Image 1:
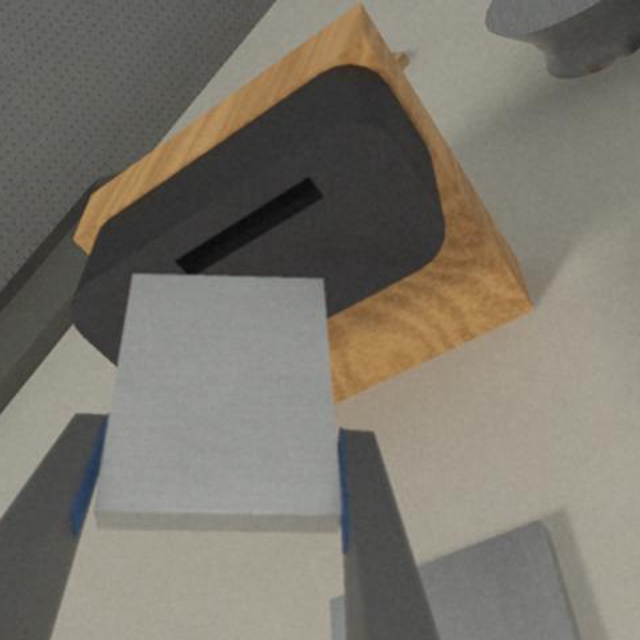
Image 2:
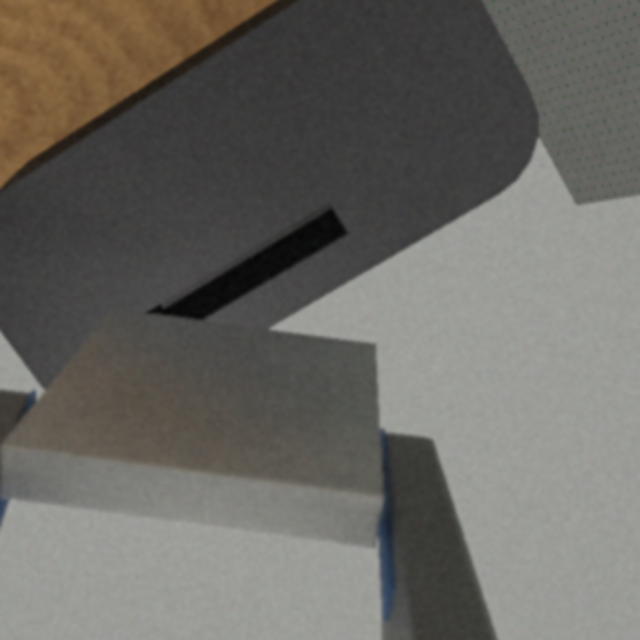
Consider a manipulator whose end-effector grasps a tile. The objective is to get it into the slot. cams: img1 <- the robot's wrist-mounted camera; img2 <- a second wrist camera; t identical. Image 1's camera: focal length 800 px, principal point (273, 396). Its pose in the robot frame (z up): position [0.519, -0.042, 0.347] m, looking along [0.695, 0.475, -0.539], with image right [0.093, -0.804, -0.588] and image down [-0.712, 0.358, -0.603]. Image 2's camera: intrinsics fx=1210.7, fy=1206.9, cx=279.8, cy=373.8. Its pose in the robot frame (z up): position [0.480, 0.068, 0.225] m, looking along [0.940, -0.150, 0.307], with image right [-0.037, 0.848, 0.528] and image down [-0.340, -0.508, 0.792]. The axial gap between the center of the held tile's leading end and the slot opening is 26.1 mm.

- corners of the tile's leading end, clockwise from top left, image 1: (133, 273), (323, 278), (320, 299), (135, 295)
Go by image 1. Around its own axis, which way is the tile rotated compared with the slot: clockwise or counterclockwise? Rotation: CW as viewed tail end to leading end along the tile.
clockwise
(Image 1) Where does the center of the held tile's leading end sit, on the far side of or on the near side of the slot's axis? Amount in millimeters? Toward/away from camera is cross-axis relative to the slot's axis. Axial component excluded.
near side, 2 mm
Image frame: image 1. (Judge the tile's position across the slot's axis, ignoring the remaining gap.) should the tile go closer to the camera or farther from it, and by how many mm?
farther from the camera, 2 mm
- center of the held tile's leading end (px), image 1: (228, 286)
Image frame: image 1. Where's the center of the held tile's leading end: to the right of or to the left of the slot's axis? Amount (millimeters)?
left, 2 mm
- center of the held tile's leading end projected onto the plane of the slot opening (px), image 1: (237, 221)
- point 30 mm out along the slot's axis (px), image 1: (236, 306)
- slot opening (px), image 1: (246, 230)
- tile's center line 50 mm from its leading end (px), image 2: (199, 465)
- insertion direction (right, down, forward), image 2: [0.01, -0.37, 0.93]
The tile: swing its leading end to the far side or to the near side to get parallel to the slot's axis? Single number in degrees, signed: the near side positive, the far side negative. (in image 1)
-3.9
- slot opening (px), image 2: (237, 278)
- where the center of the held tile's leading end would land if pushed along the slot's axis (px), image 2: (248, 291)
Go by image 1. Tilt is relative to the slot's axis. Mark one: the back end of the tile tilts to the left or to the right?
right
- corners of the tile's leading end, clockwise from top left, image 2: (112, 308), (376, 343), (370, 381), (109, 346)
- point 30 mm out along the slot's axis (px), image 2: (227, 339)
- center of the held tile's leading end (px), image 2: (241, 344)
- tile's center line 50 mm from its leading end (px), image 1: (220, 476)
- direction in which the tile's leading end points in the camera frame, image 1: [-0.01, -0.74, 0.67]
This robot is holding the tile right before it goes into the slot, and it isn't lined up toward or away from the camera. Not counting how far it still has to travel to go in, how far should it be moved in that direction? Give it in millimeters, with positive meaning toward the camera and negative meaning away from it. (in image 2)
+2 mm
